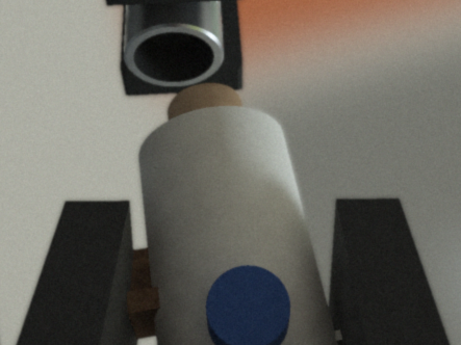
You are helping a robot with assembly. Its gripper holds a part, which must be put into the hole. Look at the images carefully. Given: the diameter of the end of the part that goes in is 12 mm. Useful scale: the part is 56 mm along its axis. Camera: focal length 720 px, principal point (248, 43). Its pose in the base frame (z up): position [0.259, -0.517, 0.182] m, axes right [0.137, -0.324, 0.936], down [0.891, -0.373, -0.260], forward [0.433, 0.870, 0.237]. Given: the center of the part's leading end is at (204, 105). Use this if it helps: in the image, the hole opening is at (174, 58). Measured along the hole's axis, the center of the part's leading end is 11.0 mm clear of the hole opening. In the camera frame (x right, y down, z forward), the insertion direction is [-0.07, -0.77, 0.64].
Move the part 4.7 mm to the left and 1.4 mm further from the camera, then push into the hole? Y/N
No. Swing the part's back end 6° to the left, pivoting on its tip. Then make that move, and push it straight in.

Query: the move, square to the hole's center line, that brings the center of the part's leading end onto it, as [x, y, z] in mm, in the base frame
[0.5, 1.7, -4.6]

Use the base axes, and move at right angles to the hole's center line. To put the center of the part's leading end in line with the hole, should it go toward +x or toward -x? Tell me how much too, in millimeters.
+x, 0.5 mm

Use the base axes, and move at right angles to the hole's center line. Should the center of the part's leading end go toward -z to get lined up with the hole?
Yes

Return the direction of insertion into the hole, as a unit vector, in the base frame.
[-0.41, 0.87, 0.28]

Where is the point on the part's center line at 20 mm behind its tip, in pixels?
(224, 218)

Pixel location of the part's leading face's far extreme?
(204, 125)

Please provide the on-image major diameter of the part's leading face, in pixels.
71 px

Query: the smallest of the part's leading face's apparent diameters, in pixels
41 px

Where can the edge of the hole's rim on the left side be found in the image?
(133, 59)

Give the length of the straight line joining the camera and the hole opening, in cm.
12.3 cm

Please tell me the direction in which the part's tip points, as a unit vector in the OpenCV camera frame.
[-0.18, -0.75, 0.64]

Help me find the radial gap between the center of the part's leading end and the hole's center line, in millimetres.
4.9 mm
